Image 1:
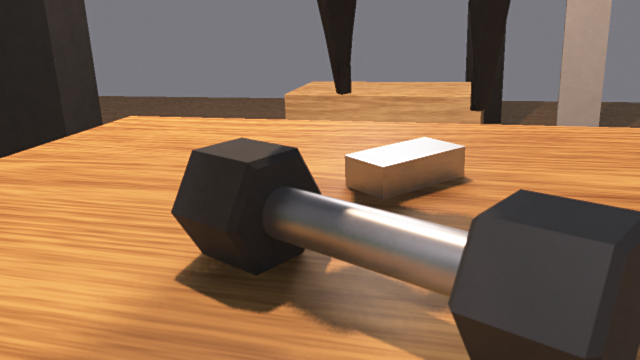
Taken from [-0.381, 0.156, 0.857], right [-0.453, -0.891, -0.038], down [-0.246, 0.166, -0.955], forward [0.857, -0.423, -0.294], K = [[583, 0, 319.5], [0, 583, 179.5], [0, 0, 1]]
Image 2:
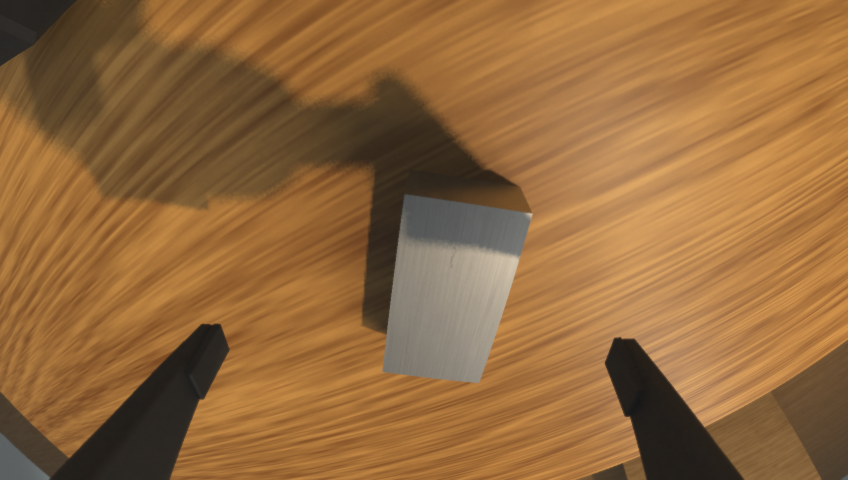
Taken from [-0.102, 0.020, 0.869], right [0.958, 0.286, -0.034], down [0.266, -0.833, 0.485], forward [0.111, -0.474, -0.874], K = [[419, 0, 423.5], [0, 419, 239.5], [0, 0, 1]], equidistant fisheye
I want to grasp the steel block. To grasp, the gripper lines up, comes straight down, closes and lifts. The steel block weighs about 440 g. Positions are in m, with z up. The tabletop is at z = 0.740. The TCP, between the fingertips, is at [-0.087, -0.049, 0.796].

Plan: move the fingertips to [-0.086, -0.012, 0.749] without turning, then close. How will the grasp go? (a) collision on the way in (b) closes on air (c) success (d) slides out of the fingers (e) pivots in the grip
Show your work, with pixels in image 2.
Open fingertips: [297, 148] and [613, 158]
Their height above the table: 0.009 m
Way in: clear.
Between the pads: nothing. They close 0.005 m to the side of it.
Answer: b
